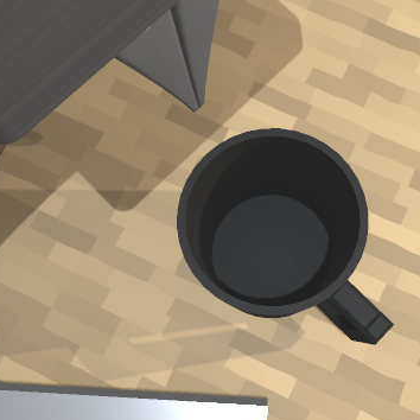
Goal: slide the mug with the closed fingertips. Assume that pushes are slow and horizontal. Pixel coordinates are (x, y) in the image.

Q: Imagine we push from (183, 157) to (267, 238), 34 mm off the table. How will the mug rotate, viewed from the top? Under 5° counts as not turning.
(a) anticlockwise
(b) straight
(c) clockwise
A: b
